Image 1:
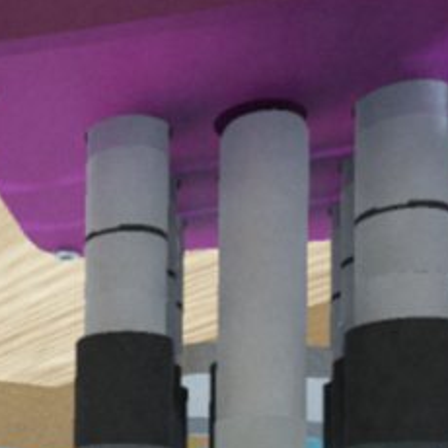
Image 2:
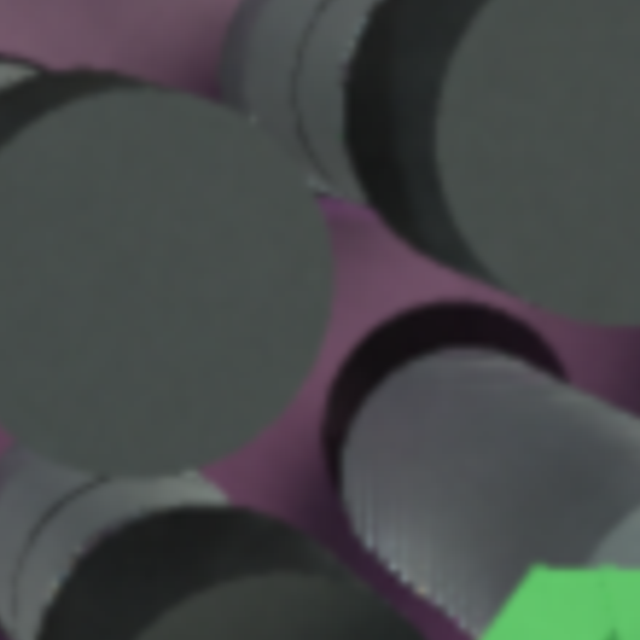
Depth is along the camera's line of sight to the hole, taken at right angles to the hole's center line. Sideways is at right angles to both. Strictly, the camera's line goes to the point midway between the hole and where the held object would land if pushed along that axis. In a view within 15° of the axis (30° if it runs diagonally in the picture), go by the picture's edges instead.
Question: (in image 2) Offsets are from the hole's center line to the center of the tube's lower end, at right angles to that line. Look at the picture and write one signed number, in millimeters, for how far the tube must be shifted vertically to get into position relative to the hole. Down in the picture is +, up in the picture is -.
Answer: -1.1 mm
